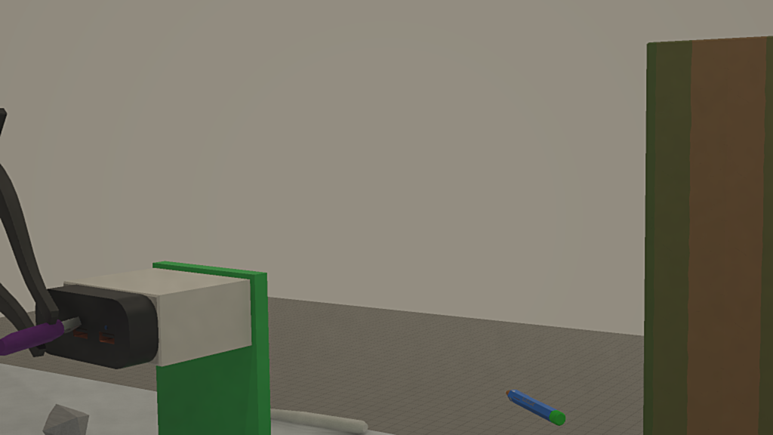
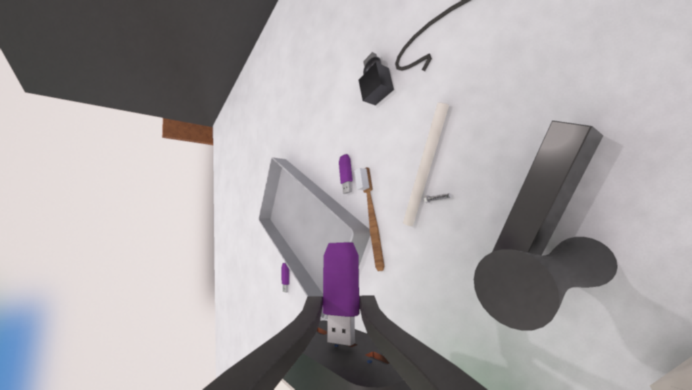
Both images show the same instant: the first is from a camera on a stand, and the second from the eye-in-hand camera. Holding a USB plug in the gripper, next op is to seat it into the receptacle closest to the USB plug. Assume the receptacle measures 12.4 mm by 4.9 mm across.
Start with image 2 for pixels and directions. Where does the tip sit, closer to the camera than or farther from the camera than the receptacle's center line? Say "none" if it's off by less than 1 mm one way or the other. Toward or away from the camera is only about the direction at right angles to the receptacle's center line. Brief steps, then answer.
Image 2: tip at x=341, y=343, receptacle at x=345, y=342
Image 1: tip at x=74, y=324, receptacle at x=80, y=332
Let g be the gap along the axis, d the offset away from image 2's camera, and s the offset to the right in image 2
s ≈ -2.1 mm
In image 2 it looks 0.0 mm out along the axis: 0.94 g + 0.34 d = 0.0
In image 1 it looks -4.8 mm across the axis (down is positive): 0.76 d + 0.65 s = -4.8
Solving: g = 1.6 mm, d = -4.5 mm
=> Closer

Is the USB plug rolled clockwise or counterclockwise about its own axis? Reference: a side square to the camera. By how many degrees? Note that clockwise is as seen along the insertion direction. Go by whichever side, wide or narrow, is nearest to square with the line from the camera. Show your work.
Across its tip, its midline runs from x=329, y=341 to x=353, y=344
Square to the camera, that would run from x=327, y=343 to x=354, y=342
So it's rolled about 29° clockwise
=> 29 degrees clockwise

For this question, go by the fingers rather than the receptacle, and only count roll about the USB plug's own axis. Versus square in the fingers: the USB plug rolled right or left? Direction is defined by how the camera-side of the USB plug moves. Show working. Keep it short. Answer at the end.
Across its tip, its midline runs from x=329, y=341 to x=353, y=344
Square in the fingers, that would run from x=327, y=343 to x=354, y=342
So it's rolled about 29° left
=> Left

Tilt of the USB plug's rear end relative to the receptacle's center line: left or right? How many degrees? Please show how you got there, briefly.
Tip at x=341, y=343
30 mm back along its center line: x=340, y=273
If it were straight, that would be at x=337, y=274
The difference has a component of 2.9 px right
At about 2.13 px/mm, that's 2.9 / 2.13 = 1.4 mm
Its rear end leans asin(1.4 / 30) = 3° that way, so its tip points left
=> 3 degrees right

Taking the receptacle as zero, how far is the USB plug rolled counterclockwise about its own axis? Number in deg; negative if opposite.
25

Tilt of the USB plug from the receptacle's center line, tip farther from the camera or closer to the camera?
Closer

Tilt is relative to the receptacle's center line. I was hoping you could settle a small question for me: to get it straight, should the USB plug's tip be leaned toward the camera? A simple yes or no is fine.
No
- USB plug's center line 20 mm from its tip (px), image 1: x=41, y=334
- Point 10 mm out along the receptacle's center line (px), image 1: x=63, y=335
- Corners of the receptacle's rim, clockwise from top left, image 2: x=333, y=340, x=341, y=337, x=358, y=344, x=349, y=348
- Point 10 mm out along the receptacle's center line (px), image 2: x=344, y=320
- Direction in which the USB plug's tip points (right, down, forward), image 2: [0.01, 0.97, -0.22]
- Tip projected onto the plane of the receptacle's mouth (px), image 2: x=341, y=346
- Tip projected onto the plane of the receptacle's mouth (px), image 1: x=77, y=323

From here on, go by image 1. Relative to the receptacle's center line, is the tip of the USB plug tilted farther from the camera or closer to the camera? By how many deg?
1 degree farther
